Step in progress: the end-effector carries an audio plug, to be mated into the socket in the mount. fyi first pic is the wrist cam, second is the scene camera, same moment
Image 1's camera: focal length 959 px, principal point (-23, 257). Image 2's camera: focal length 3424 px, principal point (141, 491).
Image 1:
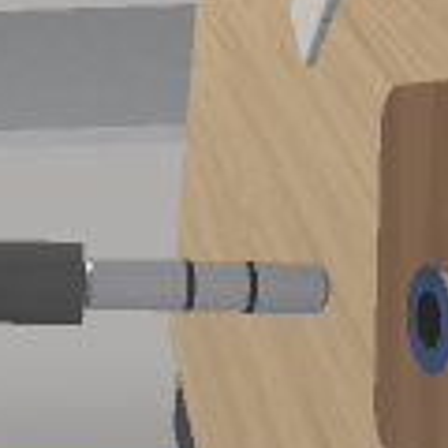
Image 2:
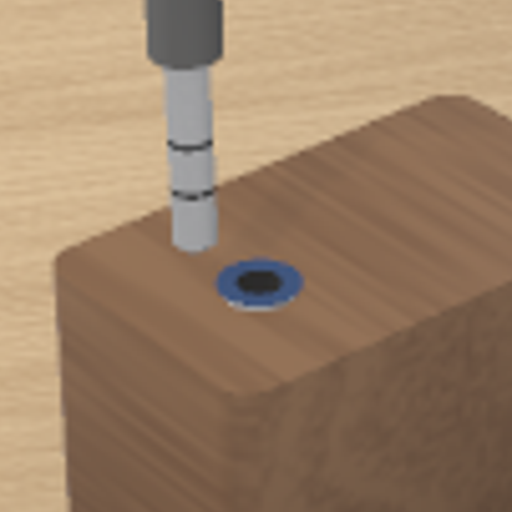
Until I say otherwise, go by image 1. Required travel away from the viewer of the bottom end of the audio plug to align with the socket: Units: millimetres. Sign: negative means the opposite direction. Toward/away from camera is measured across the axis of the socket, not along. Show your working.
Image 1: leading end at (324, 288), socket at (428, 319)
Image 2: leading end at (195, 245), socket at (259, 282)
Let g be the gap along the axis, d the offset away from image 1's camera, and s the offset downward in image 1
s ≈ -4.0 mm
In image 1 it looks 11.6 mm out along the axis: 0.92 g + 0.38 d + 0.01 s = 11.6
In image 2 it looks 5.5 mm out along the axis: 0.84 g - 0.4 d - 0.36 s = 5.5
Solving: g = 9.0 mm, d = 8.8 mm
Answer: -8.8
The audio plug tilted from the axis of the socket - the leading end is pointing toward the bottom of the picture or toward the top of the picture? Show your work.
Leading end at (324, 288)
30 mm back along its center line: (81, 283)
If it were straight, that would be at (80, 294)
The difference has a component of 10.5 px toward the top of the picture
At about 8.01 px/mm, that's 10.5 / 8.01 = 1.3 mm
Its rear end leans asin(1.3 / 30) = 2° that way, so its leading end points toward the bottom of the picture
Answer: down
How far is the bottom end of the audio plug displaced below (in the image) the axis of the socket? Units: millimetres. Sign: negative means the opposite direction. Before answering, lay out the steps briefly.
Leading end at (324, 288), socket at (428, 319)
Gap along the axis ≈ 8.9 mm
Pushed straight in, it lands at (397, 286)
Its miss has a component of 33.6 px toward the top of the picture
Scale that way ≈ 8.43 px/mm
Offset = 33.6 / 8.43 = 4.0 mm
Answer: -4.0
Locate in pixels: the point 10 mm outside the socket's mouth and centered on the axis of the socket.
(340, 321)
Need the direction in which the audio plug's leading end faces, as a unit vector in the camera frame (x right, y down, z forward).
[1.00, 0.02, -0.02]
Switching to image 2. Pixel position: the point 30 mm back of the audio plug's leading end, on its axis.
(185, 53)
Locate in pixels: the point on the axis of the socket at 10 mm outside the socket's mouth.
(258, 223)
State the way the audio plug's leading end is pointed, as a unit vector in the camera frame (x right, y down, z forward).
[0.05, 0.83, 0.55]
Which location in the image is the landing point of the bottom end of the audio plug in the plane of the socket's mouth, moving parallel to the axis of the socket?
(197, 298)
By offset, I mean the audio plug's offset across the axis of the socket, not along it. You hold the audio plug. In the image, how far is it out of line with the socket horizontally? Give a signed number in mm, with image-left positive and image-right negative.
+8.8 mm
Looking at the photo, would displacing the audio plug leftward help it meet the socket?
No
